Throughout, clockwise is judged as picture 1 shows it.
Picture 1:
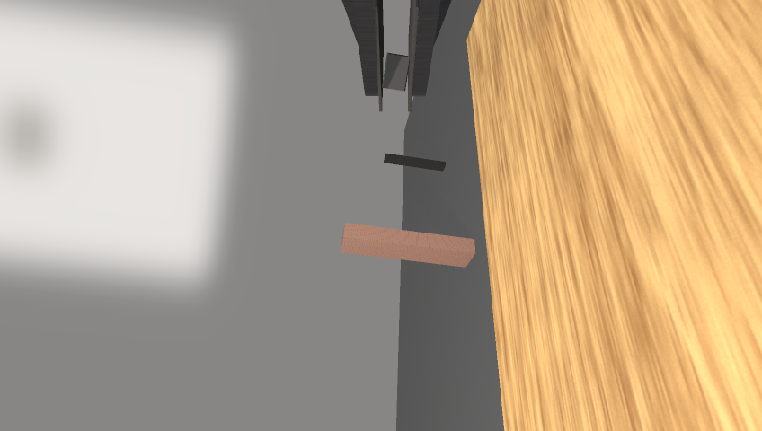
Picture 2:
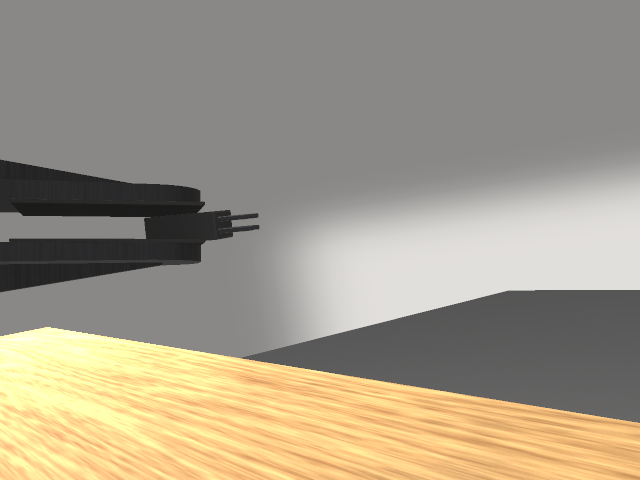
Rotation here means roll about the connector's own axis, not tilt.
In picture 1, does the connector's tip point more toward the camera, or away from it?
Away
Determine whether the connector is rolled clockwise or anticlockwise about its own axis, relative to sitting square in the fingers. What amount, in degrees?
Clockwise, 8.5°
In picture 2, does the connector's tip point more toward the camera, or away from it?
Toward
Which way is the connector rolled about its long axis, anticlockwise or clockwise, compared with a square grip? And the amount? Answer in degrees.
Clockwise, 8.5°
